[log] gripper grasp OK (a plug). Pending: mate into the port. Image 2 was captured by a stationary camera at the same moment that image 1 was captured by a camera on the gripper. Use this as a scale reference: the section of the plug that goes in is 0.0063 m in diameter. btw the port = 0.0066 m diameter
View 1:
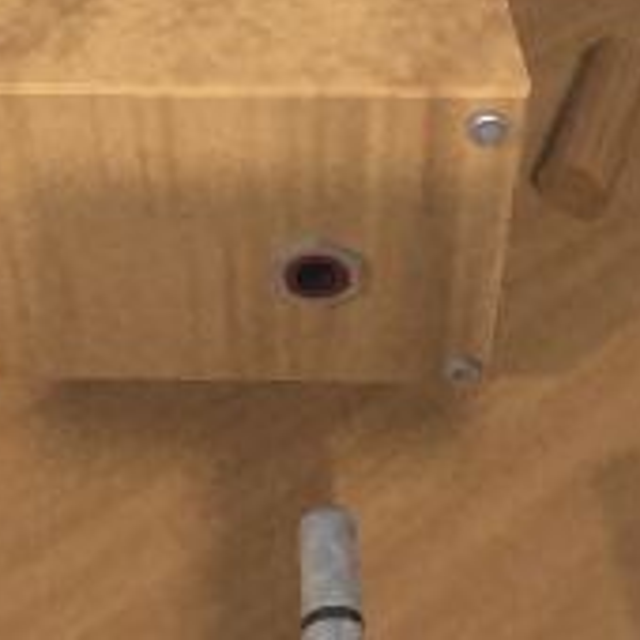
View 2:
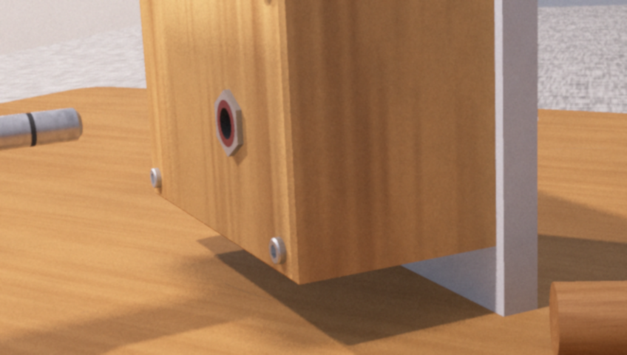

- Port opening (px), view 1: (317, 277)
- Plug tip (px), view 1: (327, 515)
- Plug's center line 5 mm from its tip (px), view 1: (330, 572)
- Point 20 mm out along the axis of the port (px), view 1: (317, 433)
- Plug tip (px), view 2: (79, 123)
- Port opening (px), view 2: (225, 123)
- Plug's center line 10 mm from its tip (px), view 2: (26, 130)
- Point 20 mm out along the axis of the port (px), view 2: (130, 135)
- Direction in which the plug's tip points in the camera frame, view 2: [0.88, -0.14, 0.45]
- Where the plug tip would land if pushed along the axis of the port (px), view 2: (226, 106)
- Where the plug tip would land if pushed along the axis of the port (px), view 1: (324, 260)

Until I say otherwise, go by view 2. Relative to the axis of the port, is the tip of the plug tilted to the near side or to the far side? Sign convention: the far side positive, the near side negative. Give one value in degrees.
2.6

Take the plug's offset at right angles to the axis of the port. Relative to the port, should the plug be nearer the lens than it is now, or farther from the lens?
Farther

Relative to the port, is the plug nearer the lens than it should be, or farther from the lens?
Nearer
